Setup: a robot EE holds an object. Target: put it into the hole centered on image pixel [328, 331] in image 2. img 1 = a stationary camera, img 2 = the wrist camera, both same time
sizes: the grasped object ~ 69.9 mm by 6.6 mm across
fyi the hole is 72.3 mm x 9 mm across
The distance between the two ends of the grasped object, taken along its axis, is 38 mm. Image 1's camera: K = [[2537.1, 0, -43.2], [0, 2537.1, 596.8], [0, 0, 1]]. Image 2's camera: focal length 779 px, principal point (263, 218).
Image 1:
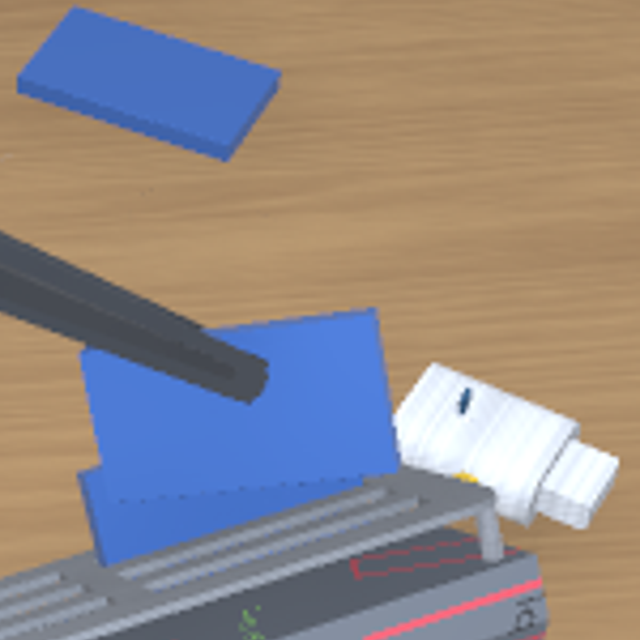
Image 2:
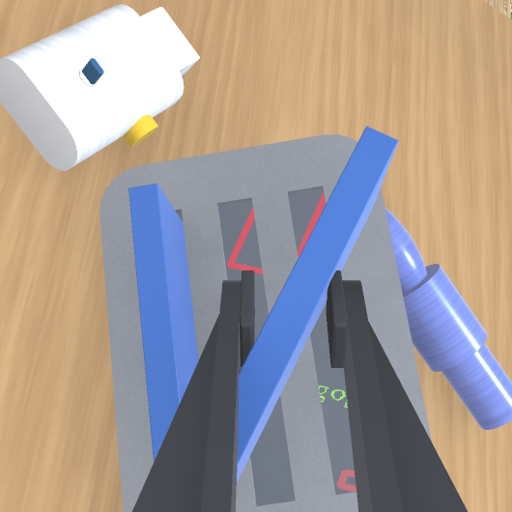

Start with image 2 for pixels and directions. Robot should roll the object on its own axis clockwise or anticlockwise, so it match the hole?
anticlockwise

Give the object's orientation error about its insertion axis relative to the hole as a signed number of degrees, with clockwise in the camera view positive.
35°

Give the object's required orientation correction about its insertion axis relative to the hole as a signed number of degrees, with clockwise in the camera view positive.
-35°

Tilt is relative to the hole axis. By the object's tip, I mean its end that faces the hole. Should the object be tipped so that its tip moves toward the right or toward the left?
Its tip should move toward the right.

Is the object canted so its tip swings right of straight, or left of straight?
Left

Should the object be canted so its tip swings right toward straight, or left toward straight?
Right

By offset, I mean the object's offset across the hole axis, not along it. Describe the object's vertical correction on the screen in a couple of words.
Move it up

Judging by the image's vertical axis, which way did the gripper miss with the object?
Down

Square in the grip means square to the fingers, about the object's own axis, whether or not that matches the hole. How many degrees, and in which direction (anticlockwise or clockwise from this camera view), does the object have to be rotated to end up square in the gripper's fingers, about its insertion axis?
27°, anticlockwise

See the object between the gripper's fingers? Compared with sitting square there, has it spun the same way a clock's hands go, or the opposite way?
It has spun the same way as a clock's hands, by 27°.

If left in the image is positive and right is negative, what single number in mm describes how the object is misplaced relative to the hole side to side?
+8.0 mm
